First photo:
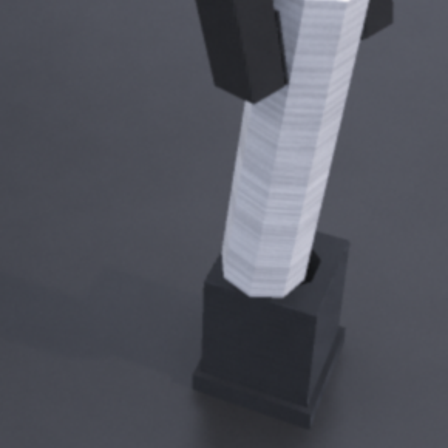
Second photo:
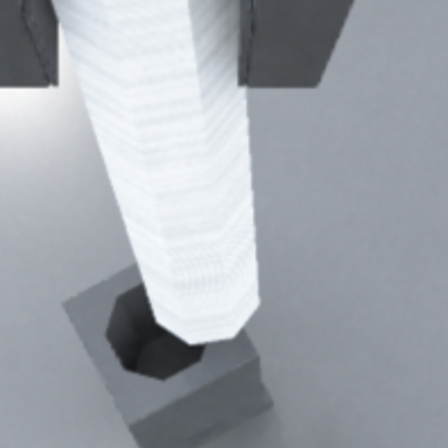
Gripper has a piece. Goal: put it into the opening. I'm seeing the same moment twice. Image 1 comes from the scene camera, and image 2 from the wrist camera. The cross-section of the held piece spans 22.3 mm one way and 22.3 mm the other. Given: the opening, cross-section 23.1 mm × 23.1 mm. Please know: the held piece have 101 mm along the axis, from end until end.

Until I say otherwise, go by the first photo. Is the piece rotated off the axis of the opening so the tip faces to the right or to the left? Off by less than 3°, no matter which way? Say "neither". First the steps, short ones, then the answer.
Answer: Tip at (261, 268)
50 mm back along its center line: (287, 137)
If it were straight, that would be at (272, 126)
The difference has a component of 15.8 px to the right
At about 3.96 px/mm, that's 15.8 / 3.96 = 4.0 mm
Its tail end leans asin(4.0 / 50) = 5° that way, so its tip points to the left
Final answer: left

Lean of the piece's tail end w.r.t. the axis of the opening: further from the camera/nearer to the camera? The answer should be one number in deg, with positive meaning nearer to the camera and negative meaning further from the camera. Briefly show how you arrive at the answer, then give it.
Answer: If it were straight, the piece would be seen about 46° from end-on
It's seen about 42° from end-on
Its tail end leans 46 - 42 = 4° nearer to the camera, so its tip points further from the camera
Final answer: 4

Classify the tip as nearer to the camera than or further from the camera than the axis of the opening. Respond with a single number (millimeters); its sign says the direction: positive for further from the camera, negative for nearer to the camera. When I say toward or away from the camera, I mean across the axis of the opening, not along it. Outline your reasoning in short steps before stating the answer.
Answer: The first photo: tip at (261, 268), opening at (278, 259)
The second photo: tip at (205, 296), opening at (158, 328)
Let g be the gap along the axis, d the offset away from the first photo's camera, and s the offset to the right in the first photo
s ≈ -4.5 mm
In the first photo it looks -2.7 mm out along the axis: 0.73 g + 0.69 d + 0.01 s = -2.7
In the second photo it looks 12.2 mm across the axis (right is positive): -0.93 d - 0.36 s = 12.2
Solving: g = 7.1 mm, d = -11.4 mm
Final answer: -11.4
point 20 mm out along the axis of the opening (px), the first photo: (282, 208)
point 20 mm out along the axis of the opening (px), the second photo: (145, 296)
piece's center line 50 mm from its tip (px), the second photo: (178, 155)
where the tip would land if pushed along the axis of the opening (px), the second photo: (208, 307)
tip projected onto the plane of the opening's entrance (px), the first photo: (260, 285)

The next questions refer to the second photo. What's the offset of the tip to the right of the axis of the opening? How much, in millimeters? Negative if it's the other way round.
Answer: 12.1

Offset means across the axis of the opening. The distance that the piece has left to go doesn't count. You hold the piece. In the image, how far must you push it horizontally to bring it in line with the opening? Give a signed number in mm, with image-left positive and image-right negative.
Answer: +12.1 mm
